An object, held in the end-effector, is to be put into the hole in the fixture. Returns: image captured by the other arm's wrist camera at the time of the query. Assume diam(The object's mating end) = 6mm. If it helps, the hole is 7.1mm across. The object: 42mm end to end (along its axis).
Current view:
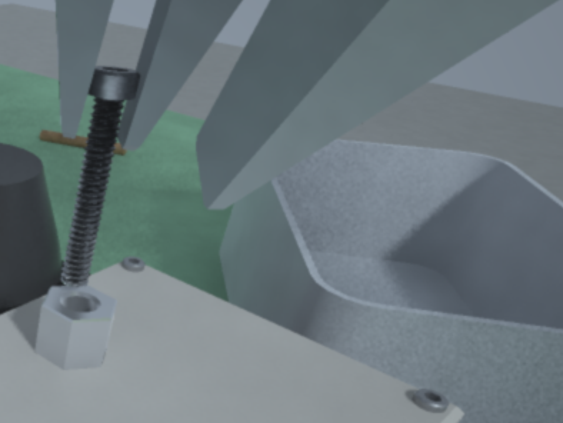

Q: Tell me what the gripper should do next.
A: Tilt the object's upper end 5 degrees closer to the camera, pivoting on its lower end. Move the object 2.0 mm right and 4.6 mm closer to the camera. Then push it straight in.
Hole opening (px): [80, 301]
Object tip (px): [74, 282]
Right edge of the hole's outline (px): [97, 304]
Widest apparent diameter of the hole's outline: 34 px
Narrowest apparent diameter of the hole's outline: 17 px
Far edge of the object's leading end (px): [74, 277]
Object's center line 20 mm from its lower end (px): [91, 190]
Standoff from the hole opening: 1.9 mm
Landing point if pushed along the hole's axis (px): [72, 289]
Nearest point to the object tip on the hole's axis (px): [81, 293]
